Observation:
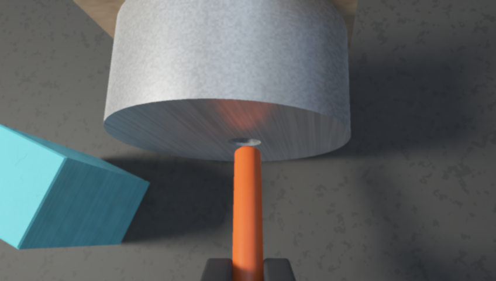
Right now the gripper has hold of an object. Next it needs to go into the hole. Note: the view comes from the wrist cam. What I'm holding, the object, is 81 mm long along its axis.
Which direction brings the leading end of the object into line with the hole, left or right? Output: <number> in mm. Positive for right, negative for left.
-1
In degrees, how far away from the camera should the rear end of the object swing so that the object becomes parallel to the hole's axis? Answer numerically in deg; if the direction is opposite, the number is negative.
18
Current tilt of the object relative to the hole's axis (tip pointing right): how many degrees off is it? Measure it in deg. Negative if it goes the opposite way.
-1
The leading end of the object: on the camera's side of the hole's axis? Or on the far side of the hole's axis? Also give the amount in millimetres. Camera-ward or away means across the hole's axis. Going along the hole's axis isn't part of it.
7 mm to the camera's side
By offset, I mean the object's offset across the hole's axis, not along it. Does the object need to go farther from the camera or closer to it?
Farther from the camera, by 7 mm.
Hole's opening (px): [244, 142]
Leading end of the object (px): [247, 150]
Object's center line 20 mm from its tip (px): [247, 204]
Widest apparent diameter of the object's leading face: 17 px
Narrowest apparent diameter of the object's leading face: 9 px
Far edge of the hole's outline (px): [244, 145]
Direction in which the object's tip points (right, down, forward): [0.00, -0.85, 0.53]
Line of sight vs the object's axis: 60 deg
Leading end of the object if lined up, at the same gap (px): [243, 154]
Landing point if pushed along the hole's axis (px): [248, 137]
